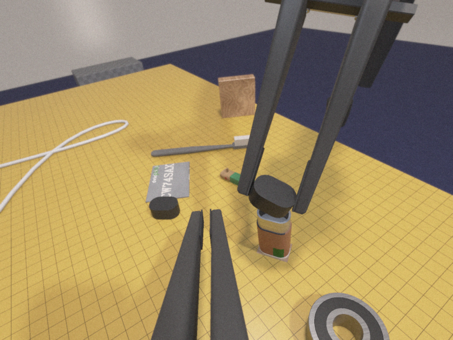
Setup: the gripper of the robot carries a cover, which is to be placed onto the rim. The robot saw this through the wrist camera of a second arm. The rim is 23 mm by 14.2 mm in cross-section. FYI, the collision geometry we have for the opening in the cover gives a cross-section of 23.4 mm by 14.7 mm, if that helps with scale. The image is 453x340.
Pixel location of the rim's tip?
(273, 212)

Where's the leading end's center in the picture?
(268, 201)

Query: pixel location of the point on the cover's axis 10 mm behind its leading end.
(273, 193)

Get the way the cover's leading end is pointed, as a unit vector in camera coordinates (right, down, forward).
[-0.20, 0.62, 0.76]

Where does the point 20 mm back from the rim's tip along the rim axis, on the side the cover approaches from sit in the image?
(273, 194)

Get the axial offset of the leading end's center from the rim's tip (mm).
11.1

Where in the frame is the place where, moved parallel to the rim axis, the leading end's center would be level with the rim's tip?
(269, 211)

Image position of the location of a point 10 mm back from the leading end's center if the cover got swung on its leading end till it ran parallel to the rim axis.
(268, 192)

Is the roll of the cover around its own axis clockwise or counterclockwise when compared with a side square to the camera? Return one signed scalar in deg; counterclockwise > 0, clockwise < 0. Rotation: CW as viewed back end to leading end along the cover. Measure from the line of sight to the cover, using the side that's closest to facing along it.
4

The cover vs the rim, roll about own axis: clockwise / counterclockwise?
clockwise

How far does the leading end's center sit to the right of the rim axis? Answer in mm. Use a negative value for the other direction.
-3.1

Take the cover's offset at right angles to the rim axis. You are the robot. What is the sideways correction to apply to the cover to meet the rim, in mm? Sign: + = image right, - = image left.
+3.1 mm

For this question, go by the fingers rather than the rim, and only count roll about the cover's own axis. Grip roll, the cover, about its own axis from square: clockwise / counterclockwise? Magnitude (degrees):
4 degrees clockwise

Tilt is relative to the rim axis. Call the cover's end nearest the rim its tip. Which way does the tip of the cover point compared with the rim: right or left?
Left

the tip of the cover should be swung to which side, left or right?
right
